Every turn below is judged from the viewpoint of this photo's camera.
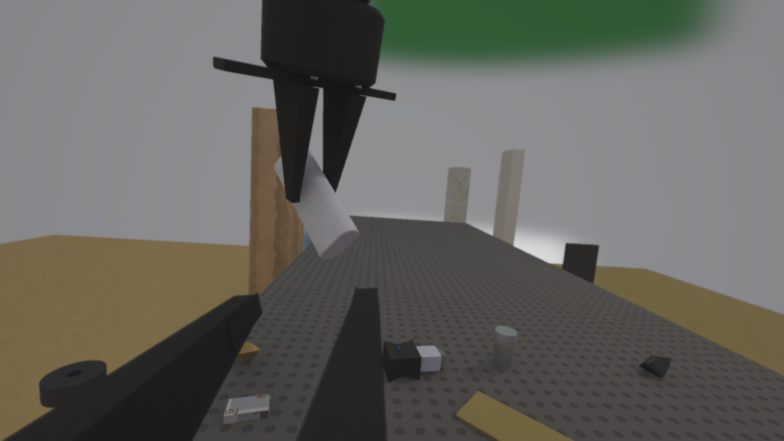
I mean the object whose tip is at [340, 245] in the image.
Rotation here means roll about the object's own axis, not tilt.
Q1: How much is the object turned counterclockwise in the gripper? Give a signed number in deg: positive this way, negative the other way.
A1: -19
